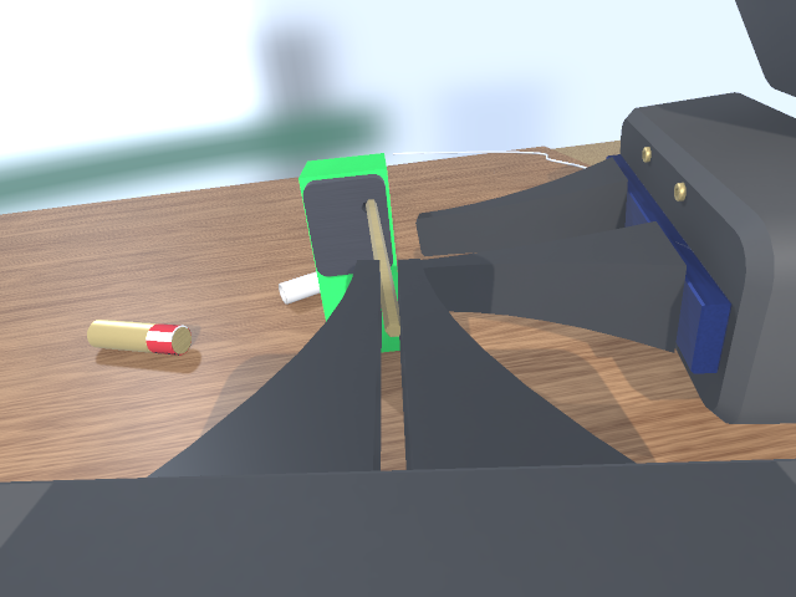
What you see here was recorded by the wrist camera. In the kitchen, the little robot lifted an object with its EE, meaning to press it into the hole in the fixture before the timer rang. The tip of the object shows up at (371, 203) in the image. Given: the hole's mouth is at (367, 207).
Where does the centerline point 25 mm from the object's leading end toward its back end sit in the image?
(375, 228)
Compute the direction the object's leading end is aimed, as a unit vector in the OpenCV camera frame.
[-0.11, -0.49, 0.86]
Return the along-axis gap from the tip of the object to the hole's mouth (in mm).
0.2
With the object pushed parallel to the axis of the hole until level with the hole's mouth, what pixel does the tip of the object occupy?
(371, 203)
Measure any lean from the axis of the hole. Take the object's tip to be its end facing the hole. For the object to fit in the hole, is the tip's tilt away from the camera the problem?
No
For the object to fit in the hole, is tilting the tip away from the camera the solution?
Yes
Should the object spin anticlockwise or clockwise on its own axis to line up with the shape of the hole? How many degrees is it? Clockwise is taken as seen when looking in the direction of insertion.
Hard to tell from this view: probably between 12° clockwise and 16° anticlockwise. A closer look or another angle would help.
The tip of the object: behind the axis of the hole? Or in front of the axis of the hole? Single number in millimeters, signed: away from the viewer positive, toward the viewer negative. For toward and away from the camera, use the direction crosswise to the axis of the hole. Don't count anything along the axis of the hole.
-1.4
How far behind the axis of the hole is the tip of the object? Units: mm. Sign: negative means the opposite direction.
-1.4
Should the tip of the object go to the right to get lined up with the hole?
no
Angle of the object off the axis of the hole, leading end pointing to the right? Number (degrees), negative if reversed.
-3
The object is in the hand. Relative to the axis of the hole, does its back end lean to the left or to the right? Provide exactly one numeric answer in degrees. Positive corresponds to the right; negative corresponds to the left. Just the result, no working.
3
